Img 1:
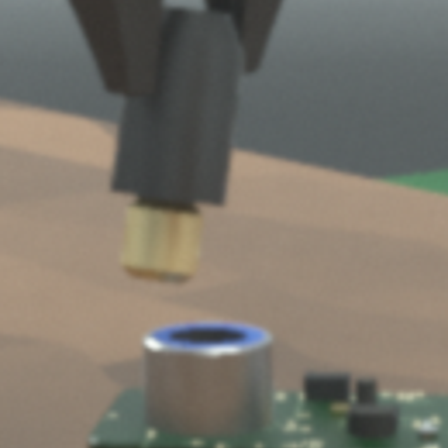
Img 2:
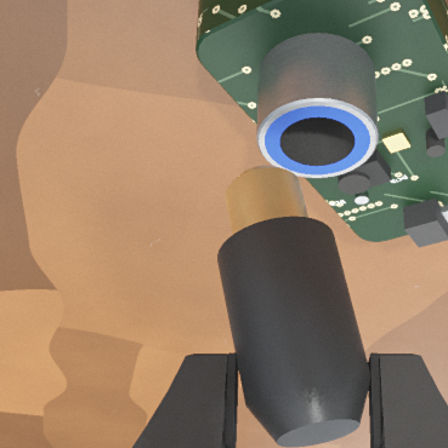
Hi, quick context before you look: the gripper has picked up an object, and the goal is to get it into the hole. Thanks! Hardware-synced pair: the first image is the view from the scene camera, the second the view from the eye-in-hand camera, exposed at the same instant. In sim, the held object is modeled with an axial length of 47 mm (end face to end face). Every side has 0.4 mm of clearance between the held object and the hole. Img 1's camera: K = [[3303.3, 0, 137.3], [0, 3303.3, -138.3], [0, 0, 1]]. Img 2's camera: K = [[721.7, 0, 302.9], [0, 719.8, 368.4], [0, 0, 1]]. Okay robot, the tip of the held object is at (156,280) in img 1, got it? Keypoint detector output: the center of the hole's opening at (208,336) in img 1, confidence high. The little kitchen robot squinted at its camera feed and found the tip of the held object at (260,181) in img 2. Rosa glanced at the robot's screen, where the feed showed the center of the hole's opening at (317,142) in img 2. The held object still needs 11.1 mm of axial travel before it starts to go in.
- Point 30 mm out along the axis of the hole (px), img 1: (206,165)
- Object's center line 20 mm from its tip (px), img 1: (171,164)
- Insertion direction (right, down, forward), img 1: [0.01, 1.00, 0.07]
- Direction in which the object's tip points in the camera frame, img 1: [-0.13, 0.99, -0.08]
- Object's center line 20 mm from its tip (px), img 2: (283,281)
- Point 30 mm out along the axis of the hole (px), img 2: (318,286)
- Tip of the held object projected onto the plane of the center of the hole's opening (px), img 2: (261,130)
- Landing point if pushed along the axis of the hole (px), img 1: (157,343)
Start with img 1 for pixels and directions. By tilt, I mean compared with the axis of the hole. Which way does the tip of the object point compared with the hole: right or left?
Left
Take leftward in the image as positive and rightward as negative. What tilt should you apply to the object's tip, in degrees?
-8°
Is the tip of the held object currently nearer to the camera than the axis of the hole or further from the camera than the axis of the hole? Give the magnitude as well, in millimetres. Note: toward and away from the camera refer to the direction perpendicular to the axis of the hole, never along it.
6.0 mm nearer
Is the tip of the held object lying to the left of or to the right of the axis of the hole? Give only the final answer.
Left
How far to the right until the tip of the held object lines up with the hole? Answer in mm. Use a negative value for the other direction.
8.8
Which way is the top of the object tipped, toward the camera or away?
away
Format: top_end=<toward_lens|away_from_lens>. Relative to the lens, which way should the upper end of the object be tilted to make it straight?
top_end=toward_lens
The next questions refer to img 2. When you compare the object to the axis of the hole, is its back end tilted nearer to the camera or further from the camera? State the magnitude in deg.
0°
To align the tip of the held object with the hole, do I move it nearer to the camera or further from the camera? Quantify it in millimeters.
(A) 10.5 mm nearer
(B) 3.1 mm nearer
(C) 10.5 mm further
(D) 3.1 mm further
D
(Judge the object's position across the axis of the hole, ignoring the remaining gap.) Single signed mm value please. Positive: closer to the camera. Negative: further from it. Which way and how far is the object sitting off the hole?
3.1
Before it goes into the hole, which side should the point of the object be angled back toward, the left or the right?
It should be angled back toward the right.
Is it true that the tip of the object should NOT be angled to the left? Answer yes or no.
yes
